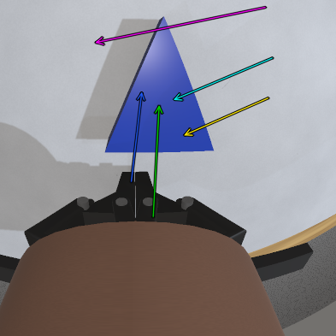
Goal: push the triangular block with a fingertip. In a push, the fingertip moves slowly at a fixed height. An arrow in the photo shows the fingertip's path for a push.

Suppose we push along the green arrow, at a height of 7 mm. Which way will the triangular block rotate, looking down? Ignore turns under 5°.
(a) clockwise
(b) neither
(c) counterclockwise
b
